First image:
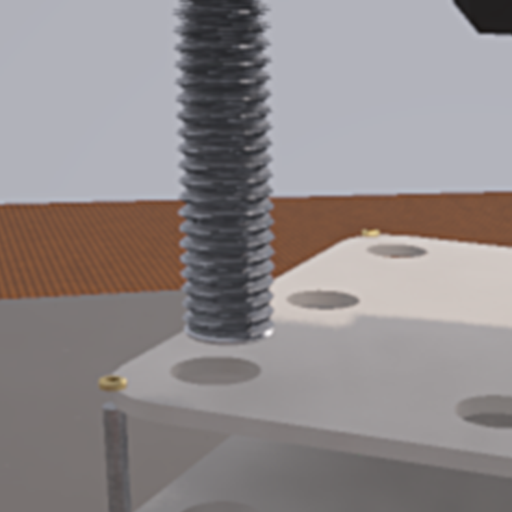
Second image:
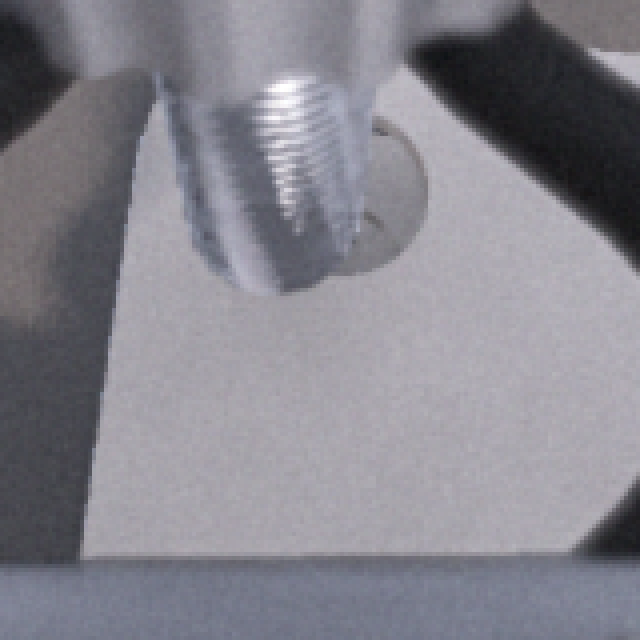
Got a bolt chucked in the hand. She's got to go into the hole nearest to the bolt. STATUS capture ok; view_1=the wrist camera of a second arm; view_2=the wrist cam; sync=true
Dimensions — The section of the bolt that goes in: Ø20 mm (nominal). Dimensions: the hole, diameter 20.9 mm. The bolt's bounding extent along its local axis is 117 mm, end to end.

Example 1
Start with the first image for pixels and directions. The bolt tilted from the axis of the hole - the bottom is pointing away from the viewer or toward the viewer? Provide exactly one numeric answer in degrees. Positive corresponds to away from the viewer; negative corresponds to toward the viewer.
1.2
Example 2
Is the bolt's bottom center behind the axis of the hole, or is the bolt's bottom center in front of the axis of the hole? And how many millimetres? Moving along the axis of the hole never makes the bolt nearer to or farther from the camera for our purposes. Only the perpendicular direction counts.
in front, 9.6 mm
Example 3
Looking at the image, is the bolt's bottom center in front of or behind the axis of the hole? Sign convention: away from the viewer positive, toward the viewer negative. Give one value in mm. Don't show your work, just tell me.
-9.6
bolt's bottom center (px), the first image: (229, 332)
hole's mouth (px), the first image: (215, 370)
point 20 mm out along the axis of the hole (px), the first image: (213, 286)
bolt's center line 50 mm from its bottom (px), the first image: (224, 99)
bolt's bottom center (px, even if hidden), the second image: (274, 210)
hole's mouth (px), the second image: (341, 188)
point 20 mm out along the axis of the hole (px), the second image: (347, 131)
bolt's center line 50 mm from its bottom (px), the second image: (264, 38)
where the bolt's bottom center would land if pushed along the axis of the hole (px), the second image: (274, 240)
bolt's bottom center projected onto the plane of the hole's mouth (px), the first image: (230, 384)
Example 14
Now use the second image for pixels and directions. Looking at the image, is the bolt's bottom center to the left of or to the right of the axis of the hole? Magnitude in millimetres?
left, 7.5 mm
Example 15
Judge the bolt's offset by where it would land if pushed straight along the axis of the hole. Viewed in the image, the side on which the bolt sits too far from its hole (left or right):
Left
